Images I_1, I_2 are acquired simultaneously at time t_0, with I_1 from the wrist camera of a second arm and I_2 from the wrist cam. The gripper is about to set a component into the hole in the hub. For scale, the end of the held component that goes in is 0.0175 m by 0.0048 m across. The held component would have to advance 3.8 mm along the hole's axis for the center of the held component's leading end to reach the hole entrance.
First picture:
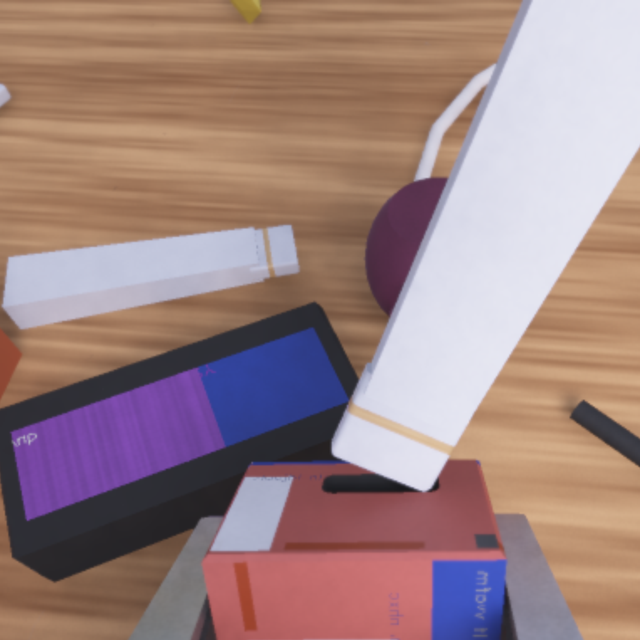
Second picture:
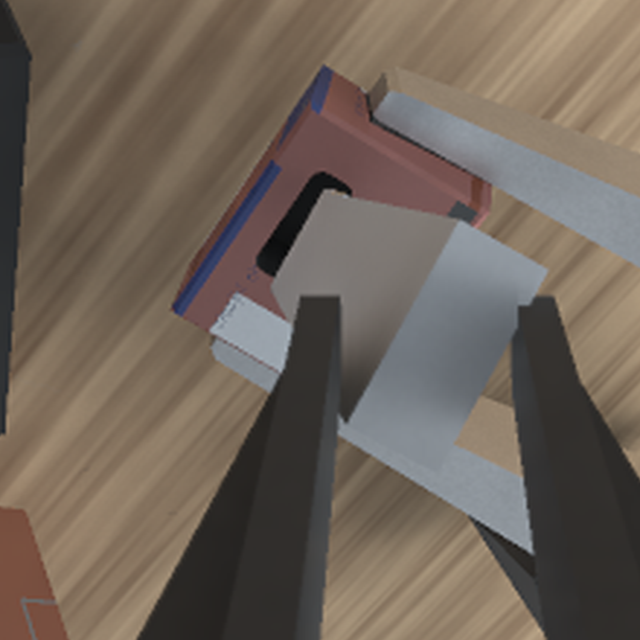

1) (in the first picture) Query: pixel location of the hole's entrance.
(380,483)
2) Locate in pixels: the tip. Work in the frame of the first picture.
(380,467)
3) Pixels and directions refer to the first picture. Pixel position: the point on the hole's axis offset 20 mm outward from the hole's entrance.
(377,366)
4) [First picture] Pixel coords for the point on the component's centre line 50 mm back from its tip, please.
(546,144)
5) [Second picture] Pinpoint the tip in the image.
(310,245)
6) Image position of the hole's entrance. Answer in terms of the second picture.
(303,228)
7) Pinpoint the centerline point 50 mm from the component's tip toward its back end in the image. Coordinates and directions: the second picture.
(373,291)
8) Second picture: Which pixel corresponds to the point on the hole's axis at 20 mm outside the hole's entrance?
(284,293)
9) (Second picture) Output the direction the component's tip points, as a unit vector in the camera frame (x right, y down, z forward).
[-0.21, -0.05, 0.98]
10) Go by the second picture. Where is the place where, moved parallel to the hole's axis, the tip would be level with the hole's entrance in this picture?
(313,234)
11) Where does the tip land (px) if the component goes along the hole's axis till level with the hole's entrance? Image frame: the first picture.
(380,488)
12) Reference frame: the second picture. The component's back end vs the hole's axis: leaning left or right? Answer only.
right
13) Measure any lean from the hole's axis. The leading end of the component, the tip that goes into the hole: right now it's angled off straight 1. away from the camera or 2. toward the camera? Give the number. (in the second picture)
1
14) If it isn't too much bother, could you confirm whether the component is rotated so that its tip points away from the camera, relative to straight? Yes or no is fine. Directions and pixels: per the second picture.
Yes
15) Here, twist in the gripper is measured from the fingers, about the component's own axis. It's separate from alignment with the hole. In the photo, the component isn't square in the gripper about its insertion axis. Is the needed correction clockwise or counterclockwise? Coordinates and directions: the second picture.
Counterclockwise
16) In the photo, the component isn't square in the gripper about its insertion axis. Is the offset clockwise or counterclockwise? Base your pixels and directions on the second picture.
Clockwise
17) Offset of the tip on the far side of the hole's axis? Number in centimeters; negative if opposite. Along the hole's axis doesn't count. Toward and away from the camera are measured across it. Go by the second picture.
0.0
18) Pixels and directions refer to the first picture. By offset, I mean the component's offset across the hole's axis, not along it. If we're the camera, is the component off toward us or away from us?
toward us
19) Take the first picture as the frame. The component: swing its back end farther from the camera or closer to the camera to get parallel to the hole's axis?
farther
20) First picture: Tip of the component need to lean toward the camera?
Yes
